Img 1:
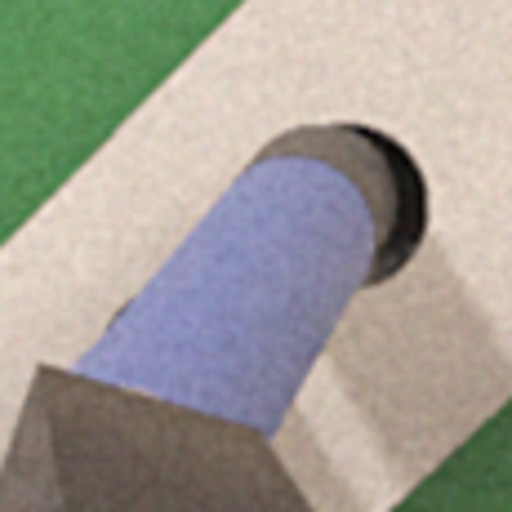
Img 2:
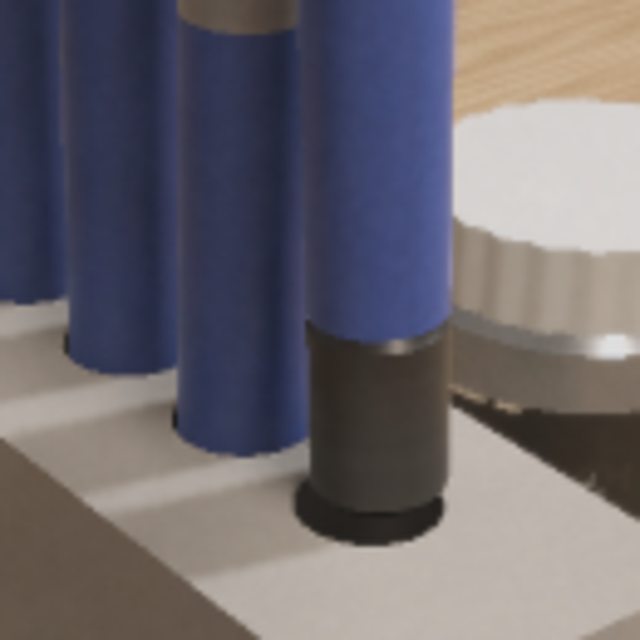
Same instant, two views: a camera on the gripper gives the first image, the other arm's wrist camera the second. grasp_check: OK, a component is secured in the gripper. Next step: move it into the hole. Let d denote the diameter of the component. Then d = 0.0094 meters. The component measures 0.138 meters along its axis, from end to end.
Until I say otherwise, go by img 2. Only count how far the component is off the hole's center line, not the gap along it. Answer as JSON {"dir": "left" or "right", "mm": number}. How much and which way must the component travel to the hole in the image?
{"dir": "left", "mm": 1}

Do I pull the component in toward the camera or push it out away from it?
Pull it in toward the camera, 1 mm.

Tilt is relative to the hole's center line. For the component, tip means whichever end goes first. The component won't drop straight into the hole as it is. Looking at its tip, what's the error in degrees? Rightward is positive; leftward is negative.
+3°
